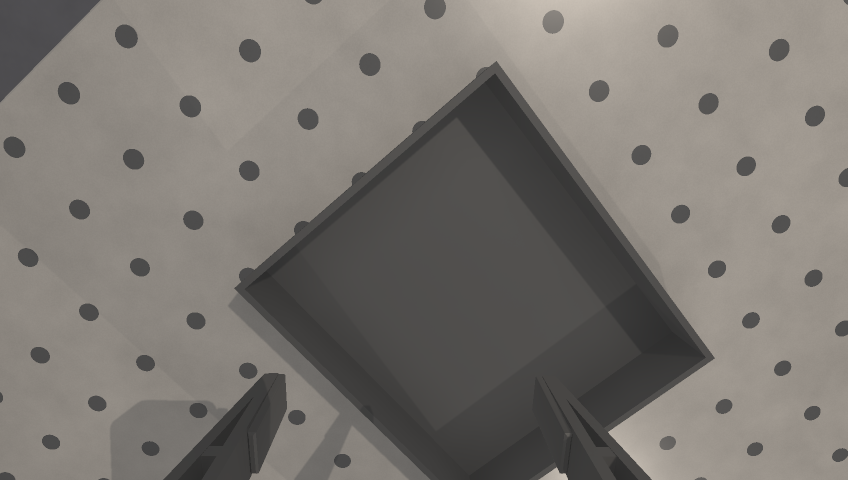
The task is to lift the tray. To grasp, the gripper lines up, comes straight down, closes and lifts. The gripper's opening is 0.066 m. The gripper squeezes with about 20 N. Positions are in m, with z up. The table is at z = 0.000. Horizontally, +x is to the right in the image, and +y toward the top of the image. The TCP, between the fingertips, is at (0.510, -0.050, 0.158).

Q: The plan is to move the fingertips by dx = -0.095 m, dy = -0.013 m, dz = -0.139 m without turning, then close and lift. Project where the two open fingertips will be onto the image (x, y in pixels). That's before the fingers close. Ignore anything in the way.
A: (188, 272) and (303, 274)

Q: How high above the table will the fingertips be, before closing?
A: 0.019 m

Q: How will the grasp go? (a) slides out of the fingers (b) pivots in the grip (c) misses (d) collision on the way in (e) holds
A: e
